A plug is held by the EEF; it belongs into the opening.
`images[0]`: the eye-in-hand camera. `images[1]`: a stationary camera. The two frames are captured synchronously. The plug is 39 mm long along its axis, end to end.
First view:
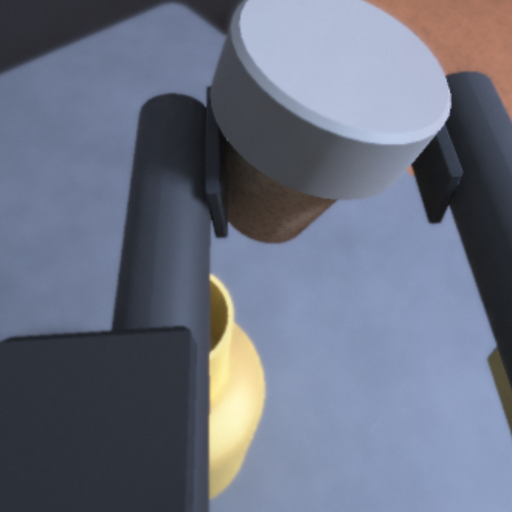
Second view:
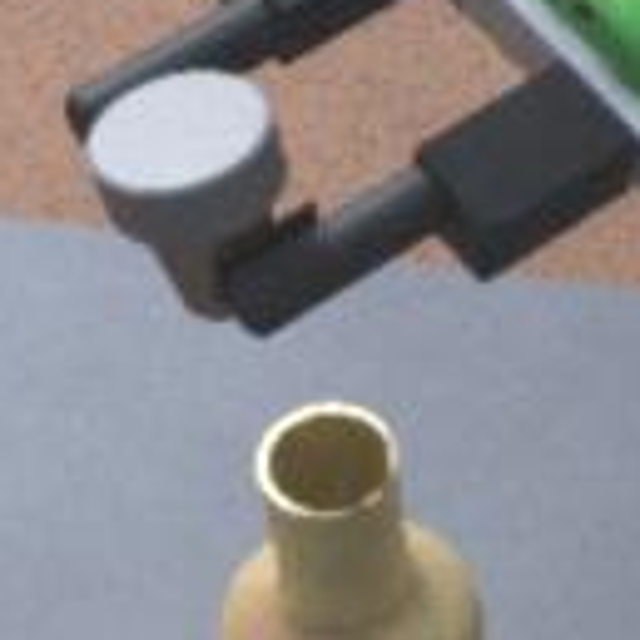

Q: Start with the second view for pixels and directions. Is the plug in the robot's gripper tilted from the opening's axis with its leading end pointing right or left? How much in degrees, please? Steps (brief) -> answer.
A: Leading end at (230, 287)
30 mm back along its center line: (190, 167)
If it were straight, that would be at (212, 183)
The difference has a component of 19.6 px left
At about 5.54 px/mm, that's 19.6 / 5.54 = 3.5 mm
Its upper end leans asin(3.5 / 30) = 7° that way, so its leading end points right
=> 7 degrees right

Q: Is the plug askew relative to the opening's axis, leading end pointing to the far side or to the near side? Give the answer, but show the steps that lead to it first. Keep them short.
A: Leading end at (230, 287)
30 mm back along its center line: (190, 167)
If it were straight, that would be at (212, 183)
The difference has a component of 21.1 px to the far side
At about 4.11 px/mm, that's 21.1 / 4.11 = 5.1 mm
Its upper end leans asin(5.1 / 30) = 10° that way, so its leading end points to the near side
=> Near side

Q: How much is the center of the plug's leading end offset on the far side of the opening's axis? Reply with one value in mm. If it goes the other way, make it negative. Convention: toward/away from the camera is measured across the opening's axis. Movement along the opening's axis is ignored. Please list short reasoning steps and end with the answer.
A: The second view: leading end at (230, 287), opening at (328, 460)
The first view: leading end at (264, 202), opening at (179, 314)
Let g be the gap along the axis, d the offset away from the second view's camera, and s the offset to the right in the second view
s ≈ -13.3 mm
In the second view it looks 35.3 mm out along the axis: 0.59 g + 0.81 d + 0.01 s = 35.3
In the first view it looks 19.9 mm out along the axis: 0.38 g - 0.53 d - 0.76 s = 19.9
Solving: g = 43.0 mm, d = 12.4 mm
=> 12.4
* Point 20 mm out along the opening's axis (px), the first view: (177, 279)
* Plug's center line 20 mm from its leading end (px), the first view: (299, 136)
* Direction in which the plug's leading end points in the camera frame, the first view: [-0.29, 0.63, 0.72]
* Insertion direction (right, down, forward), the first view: [-0.08, 0.64, 0.77]
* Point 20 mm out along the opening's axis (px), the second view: (319, 400)
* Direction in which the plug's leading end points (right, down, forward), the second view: [0.13, 0.69, 0.71]
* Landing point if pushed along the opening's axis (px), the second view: (254, 421)
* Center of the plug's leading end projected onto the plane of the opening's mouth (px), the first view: (246, 294)
